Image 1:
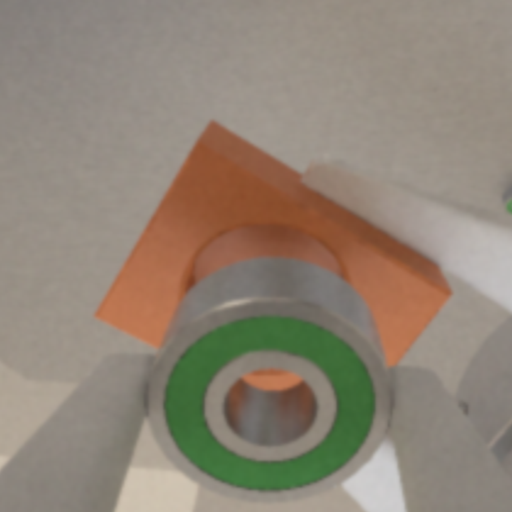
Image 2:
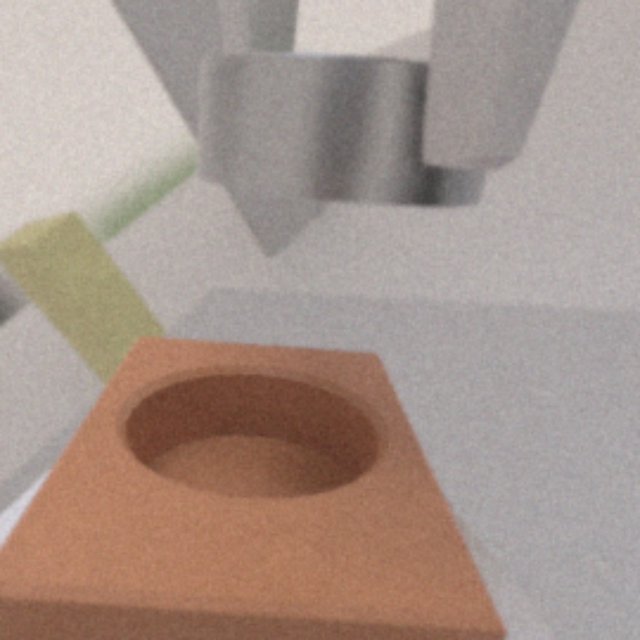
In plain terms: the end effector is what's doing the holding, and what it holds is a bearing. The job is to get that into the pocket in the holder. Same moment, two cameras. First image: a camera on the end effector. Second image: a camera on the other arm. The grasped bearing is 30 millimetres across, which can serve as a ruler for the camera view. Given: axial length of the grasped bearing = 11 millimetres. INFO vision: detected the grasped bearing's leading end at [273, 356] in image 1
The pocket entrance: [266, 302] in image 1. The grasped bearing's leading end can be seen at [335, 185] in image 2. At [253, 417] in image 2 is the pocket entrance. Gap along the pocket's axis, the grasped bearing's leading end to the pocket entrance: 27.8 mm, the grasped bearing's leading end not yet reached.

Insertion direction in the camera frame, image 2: [-0.07, 0.94, 0.32]
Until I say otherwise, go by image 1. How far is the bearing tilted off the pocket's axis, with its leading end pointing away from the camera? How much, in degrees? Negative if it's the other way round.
+0.2
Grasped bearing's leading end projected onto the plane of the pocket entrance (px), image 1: [279, 269]
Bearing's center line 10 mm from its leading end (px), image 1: [271, 402]
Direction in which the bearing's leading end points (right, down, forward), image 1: [-0.04, -0.34, 0.94]
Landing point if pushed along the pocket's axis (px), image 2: [310, 415]
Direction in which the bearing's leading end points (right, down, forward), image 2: [-0.08, 0.94, 0.32]
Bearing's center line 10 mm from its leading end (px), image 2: [347, 86]
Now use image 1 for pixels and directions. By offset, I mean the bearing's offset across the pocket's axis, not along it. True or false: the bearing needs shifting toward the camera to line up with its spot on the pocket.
False
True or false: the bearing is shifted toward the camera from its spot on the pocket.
True
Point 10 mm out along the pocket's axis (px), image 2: [259, 339]
